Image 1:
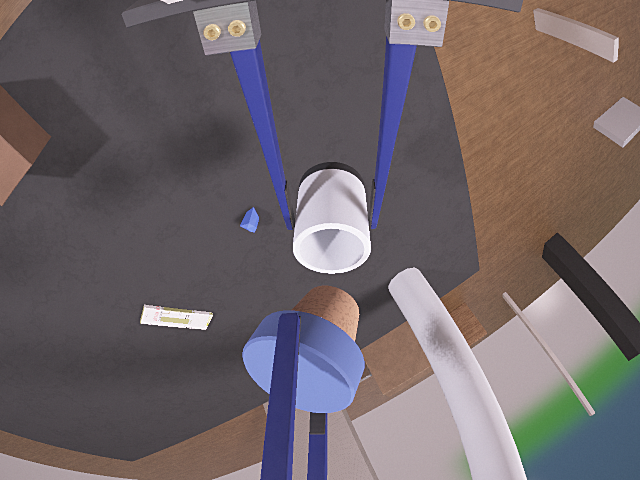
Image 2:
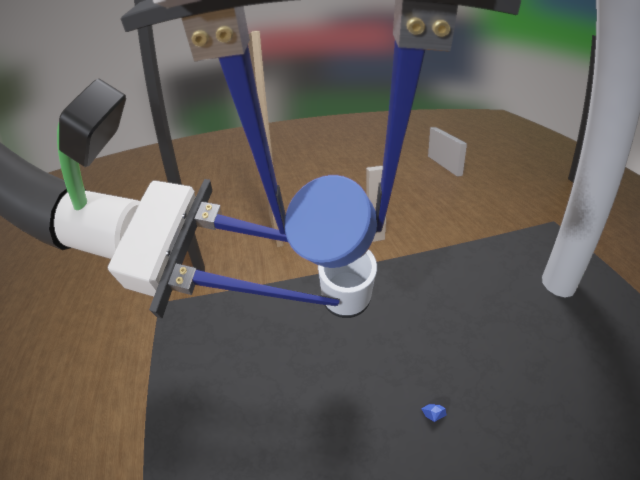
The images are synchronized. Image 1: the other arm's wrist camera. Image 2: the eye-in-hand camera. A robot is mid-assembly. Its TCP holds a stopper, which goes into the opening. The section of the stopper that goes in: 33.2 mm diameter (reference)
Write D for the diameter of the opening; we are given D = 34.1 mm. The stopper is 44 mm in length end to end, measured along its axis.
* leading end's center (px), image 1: (331, 308)
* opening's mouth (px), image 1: (331, 251)
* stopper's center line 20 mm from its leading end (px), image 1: (316, 338)
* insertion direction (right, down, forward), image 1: [0.02, -0.75, 0.66]
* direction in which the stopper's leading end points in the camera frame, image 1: [0.35, -0.50, 0.79]
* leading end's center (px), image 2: (350, 239)
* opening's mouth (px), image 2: (347, 265)
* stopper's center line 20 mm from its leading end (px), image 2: (340, 230)
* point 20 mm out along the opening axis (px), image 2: (348, 251)
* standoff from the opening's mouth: 33.3 mm
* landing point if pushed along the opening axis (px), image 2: (349, 266)
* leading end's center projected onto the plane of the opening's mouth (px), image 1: (332, 252)
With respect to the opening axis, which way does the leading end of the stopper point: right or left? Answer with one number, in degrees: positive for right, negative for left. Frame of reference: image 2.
18.0
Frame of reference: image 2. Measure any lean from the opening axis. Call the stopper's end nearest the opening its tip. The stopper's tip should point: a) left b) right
a
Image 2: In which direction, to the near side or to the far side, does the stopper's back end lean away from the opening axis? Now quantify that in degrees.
17.5 deg to the near side
